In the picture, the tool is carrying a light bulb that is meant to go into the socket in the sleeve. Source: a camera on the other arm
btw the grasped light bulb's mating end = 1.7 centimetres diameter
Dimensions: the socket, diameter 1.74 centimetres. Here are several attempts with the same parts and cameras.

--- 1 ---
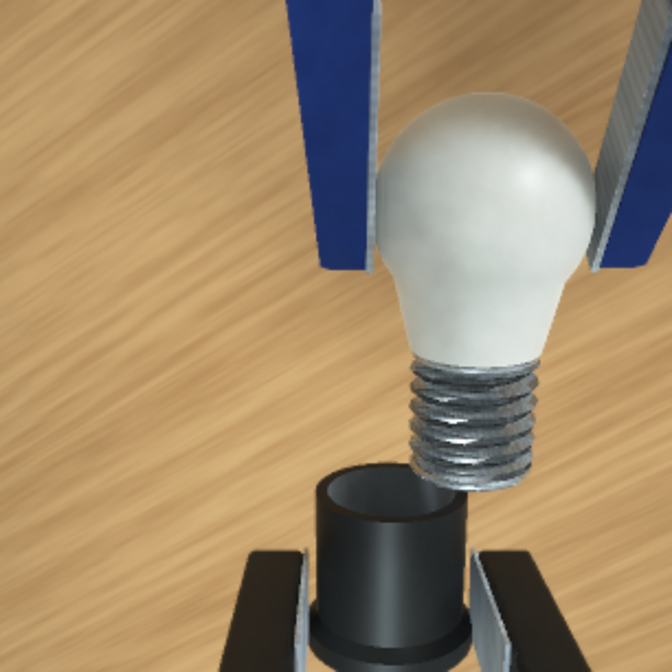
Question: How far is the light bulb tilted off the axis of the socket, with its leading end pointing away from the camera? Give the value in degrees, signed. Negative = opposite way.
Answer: 3
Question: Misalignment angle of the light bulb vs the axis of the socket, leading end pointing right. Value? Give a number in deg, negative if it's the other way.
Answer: 0
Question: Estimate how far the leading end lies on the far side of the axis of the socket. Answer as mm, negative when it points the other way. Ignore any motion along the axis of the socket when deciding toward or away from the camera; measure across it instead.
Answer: 1
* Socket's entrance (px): (391, 490)

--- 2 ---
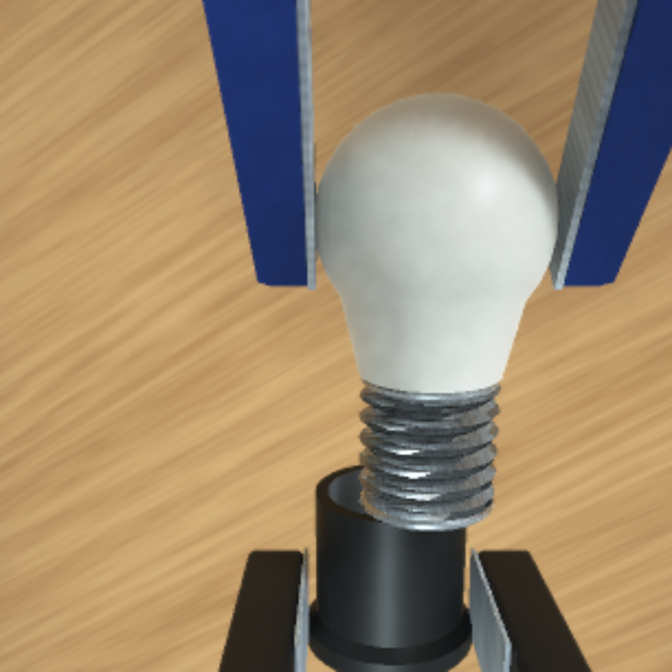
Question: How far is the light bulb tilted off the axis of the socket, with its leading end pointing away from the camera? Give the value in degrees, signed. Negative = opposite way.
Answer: 0
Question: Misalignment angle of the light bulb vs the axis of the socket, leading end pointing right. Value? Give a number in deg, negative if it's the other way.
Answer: 0
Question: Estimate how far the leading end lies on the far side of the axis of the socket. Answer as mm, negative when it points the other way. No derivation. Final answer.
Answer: -11
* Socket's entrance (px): (391, 490)

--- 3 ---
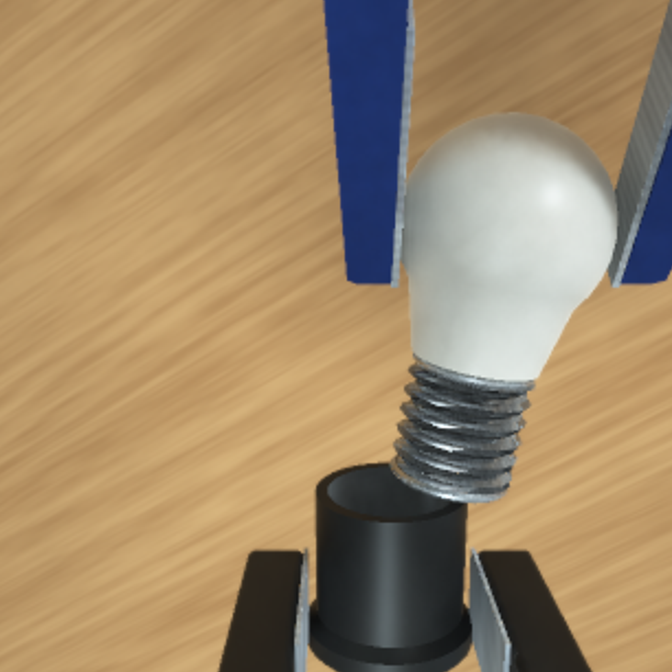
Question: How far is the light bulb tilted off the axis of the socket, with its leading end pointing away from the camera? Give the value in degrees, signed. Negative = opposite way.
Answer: -1
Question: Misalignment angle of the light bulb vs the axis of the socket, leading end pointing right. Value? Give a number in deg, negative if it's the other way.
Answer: -10
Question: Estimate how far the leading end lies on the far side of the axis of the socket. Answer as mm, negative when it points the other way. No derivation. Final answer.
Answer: 1
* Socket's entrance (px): (391, 490)

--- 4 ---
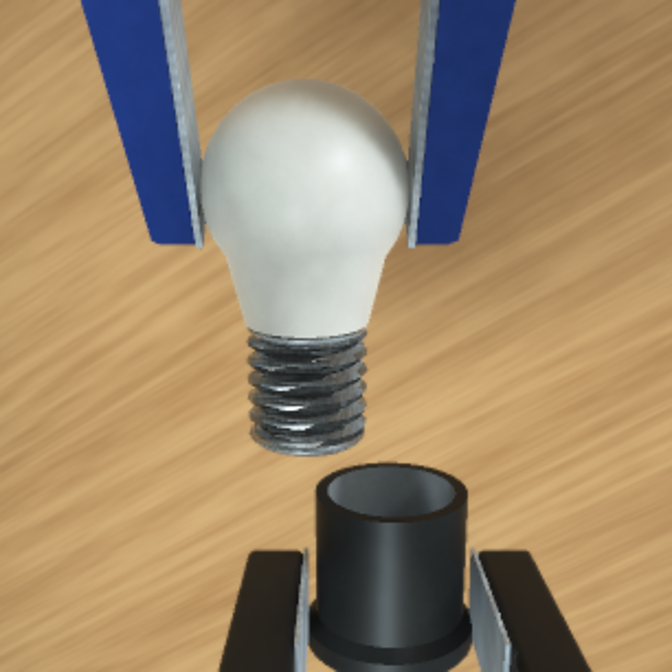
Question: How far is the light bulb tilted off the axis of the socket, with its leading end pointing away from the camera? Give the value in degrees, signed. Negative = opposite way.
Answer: 3
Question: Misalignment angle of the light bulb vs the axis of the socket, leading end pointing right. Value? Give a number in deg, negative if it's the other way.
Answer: 0
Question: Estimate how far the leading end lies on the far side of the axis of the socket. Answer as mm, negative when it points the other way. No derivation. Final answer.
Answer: 8
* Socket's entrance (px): (391, 490)
